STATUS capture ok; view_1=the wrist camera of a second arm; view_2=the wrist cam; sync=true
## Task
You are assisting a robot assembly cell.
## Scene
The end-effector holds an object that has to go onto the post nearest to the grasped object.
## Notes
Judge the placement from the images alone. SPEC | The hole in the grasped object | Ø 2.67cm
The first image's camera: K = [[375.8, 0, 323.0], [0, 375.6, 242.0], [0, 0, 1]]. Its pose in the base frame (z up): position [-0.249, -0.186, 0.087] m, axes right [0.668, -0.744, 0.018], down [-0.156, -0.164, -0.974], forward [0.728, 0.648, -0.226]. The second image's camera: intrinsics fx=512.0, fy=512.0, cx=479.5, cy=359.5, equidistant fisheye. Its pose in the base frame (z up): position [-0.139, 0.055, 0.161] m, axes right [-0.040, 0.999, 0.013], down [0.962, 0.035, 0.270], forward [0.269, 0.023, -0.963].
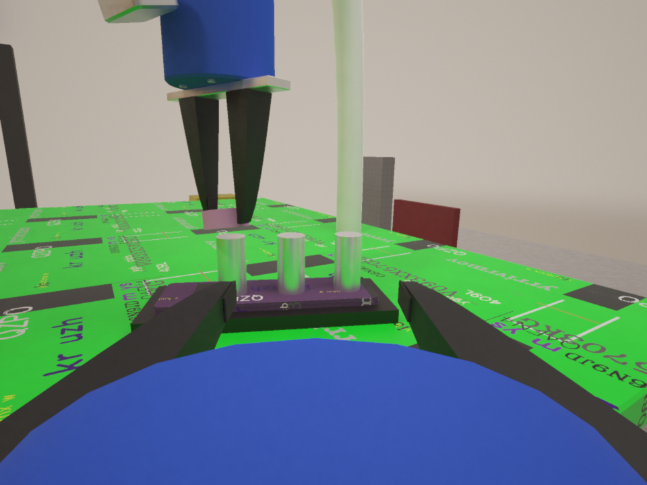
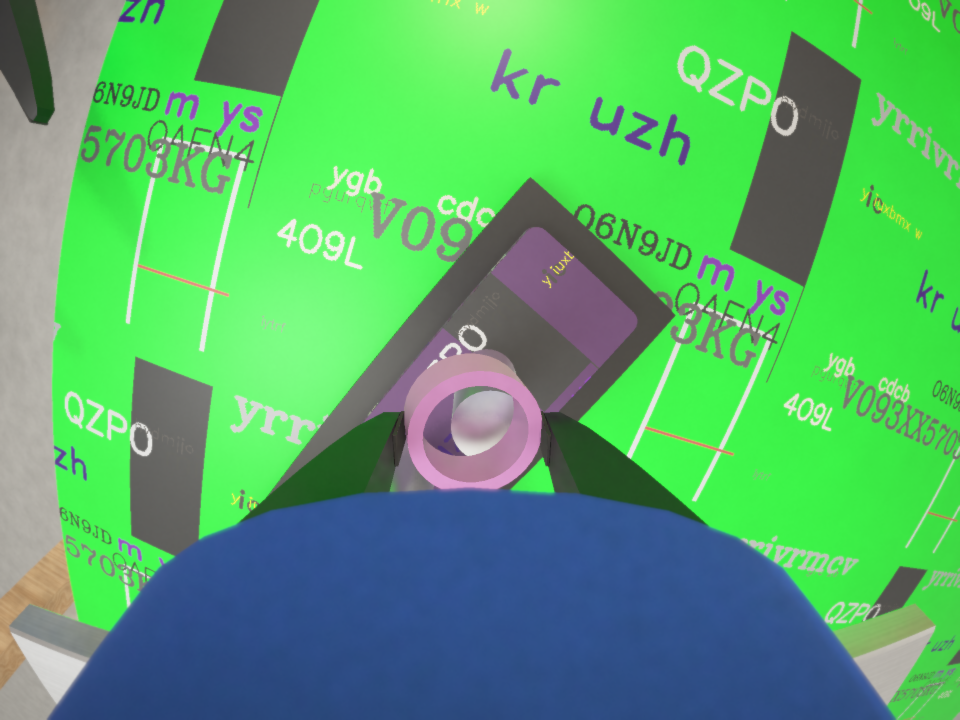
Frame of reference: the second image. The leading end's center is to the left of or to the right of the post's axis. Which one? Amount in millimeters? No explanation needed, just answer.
Left, 7 mm

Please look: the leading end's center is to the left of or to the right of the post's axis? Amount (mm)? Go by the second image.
Left, 7 mm

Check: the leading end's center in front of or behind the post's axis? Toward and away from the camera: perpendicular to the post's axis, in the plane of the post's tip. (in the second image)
In front

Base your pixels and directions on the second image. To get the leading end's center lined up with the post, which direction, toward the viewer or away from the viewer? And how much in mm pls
Away, 8 mm

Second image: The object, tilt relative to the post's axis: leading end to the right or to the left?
Left

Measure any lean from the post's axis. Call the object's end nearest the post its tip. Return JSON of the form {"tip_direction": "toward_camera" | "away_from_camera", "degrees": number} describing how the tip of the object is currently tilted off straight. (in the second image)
{"tip_direction": "toward_camera", "degrees": 3}

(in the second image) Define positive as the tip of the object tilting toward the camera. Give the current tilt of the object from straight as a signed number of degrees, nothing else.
3
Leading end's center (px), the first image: (227, 228)
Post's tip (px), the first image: (230, 236)
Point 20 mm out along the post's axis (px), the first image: (229, 211)
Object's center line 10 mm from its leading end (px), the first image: (225, 215)
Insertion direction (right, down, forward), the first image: [-0.02, 0.97, 0.23]
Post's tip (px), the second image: (490, 427)
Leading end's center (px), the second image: (466, 413)
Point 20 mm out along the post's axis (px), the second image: (492, 458)
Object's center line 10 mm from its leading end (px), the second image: (473, 429)
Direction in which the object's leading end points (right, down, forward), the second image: [-0.20, -0.31, 0.93]
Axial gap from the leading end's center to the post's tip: 9 mm
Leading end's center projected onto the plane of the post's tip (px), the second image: (466, 402)
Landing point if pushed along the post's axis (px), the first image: (227, 239)
